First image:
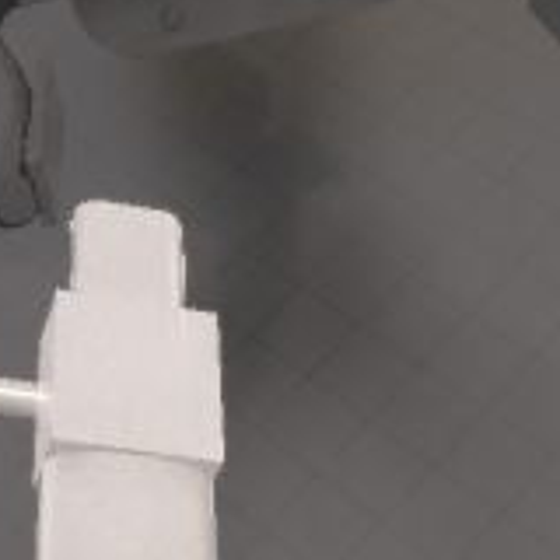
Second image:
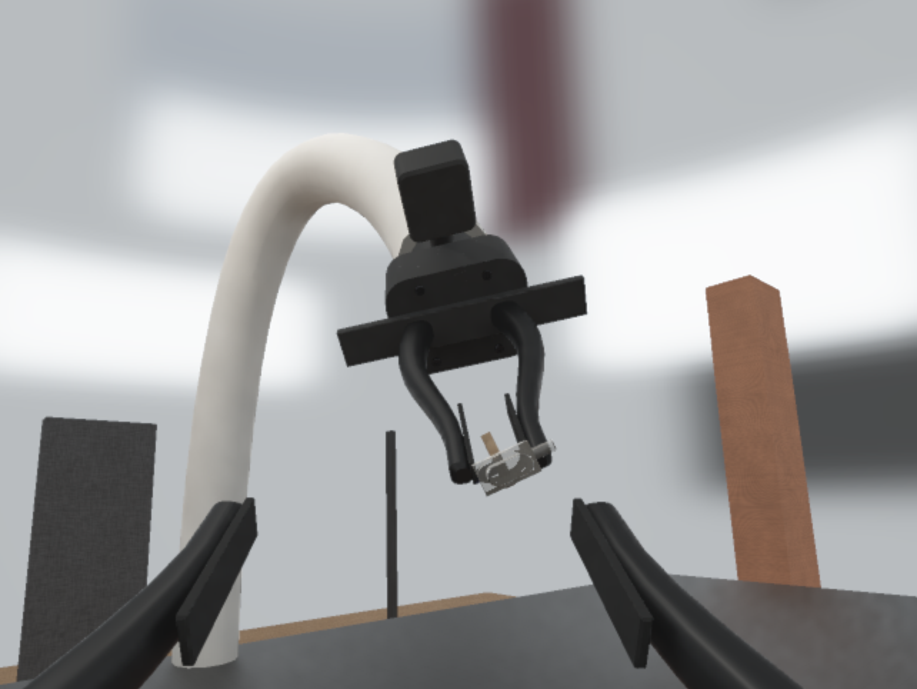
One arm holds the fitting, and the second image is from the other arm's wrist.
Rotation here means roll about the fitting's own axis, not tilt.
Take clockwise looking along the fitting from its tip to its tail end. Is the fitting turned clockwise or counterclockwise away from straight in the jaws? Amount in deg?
14° counterclockwise

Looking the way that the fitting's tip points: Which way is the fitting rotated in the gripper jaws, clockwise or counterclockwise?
clockwise
